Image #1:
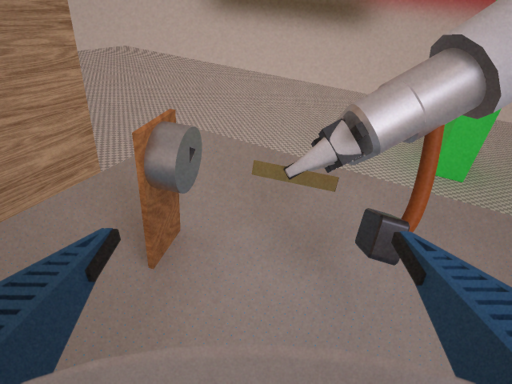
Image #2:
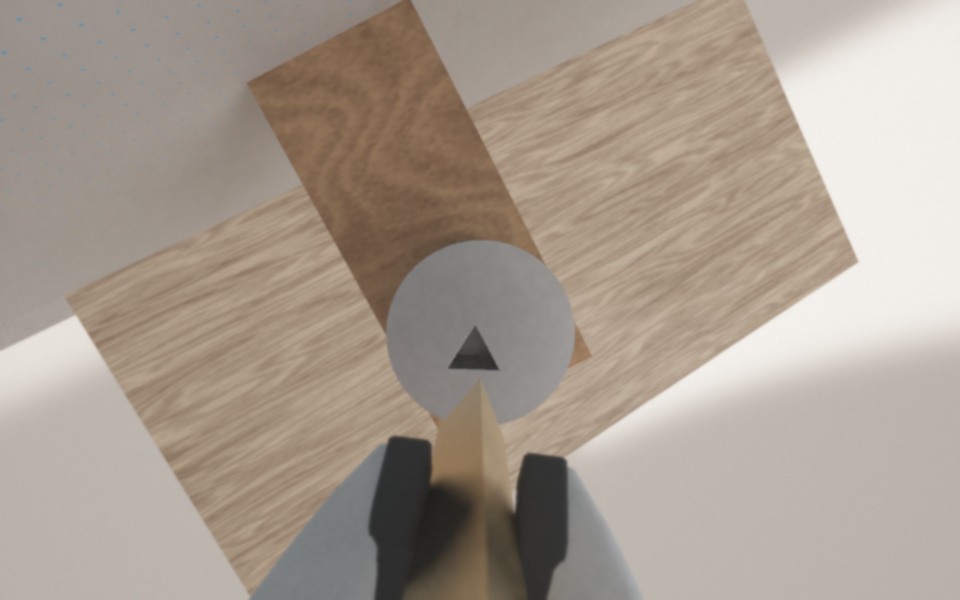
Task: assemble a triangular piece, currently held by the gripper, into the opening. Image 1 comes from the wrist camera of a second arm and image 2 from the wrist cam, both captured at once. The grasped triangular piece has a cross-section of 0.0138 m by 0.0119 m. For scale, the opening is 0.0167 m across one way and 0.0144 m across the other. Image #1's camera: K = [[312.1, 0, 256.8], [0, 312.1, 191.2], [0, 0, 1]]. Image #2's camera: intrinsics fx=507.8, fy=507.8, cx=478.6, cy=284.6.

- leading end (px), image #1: [253, 165]
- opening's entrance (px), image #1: [191, 153]
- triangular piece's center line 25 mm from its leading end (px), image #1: [281, 171]
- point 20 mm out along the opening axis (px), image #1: [213, 157]
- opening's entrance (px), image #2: [473, 354]
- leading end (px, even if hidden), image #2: [474, 413]
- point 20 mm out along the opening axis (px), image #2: [476, 370]
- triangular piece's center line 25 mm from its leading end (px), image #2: [473, 464]
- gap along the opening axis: 56 mm
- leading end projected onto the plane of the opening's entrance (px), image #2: [467, 353]
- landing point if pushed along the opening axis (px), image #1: [192, 154]

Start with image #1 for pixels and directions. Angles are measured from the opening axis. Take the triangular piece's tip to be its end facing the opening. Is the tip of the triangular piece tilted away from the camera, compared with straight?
No

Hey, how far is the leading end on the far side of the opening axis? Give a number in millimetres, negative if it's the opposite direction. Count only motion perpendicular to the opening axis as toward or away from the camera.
2

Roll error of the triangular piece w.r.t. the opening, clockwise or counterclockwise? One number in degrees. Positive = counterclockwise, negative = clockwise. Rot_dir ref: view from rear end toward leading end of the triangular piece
-7

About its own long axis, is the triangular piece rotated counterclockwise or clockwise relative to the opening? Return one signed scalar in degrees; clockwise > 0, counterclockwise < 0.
7
